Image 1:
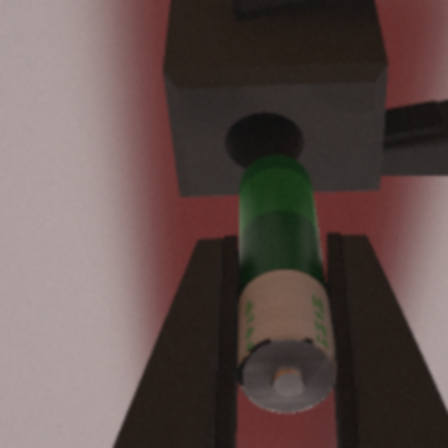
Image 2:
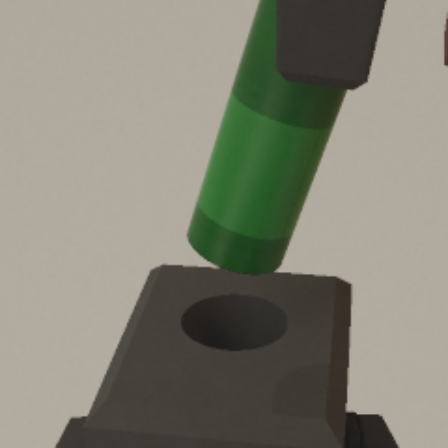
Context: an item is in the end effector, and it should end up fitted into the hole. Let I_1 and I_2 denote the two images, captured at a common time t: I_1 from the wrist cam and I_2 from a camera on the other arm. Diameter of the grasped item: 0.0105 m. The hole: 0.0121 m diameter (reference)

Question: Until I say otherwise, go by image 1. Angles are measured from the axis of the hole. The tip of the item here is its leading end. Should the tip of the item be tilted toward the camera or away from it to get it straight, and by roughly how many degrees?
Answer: Toward the camera, 16°

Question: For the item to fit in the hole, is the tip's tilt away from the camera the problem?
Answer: Yes

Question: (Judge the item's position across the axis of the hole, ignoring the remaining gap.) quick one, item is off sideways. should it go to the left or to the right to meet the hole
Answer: to the left

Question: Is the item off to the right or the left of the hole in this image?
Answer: The right

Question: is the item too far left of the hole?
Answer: no
